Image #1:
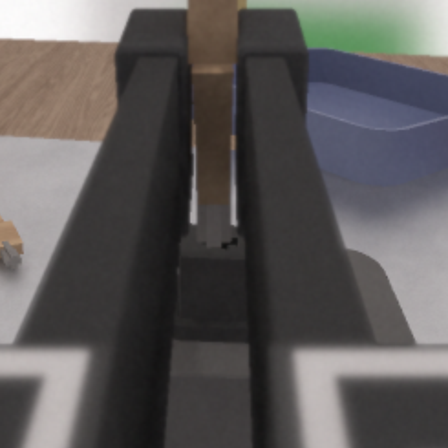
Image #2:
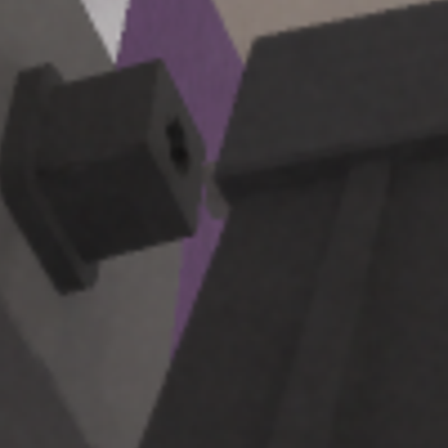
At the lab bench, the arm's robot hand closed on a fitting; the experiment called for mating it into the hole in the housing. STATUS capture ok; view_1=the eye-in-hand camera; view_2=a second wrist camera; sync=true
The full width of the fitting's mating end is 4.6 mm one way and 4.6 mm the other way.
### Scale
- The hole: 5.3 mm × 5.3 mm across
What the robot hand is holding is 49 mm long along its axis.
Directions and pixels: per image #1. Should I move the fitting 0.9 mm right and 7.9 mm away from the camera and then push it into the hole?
No. Tilt the fitting's tail end 2.6° right and 8.9° away from the camera, pivoting on its tip. Then make that move, and guide it straight in.
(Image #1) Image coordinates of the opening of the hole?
x=220, y=240
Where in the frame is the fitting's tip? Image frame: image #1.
x=214, y=238
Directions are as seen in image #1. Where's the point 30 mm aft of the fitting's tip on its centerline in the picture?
x=212, y=28
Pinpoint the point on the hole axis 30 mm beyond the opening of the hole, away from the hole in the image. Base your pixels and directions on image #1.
x=230, y=40
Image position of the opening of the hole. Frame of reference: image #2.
x=178, y=145
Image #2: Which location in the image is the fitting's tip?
x=214, y=190
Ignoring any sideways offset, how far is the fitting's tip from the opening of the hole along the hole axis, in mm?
4.1 mm
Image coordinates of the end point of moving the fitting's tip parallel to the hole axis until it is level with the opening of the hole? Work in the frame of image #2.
x=165, y=203
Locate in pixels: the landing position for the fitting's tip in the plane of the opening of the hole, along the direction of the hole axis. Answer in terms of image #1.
x=212, y=265
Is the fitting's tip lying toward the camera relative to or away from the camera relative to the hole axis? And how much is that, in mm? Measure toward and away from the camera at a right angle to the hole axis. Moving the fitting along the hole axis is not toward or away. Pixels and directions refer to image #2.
toward, 6.6 mm
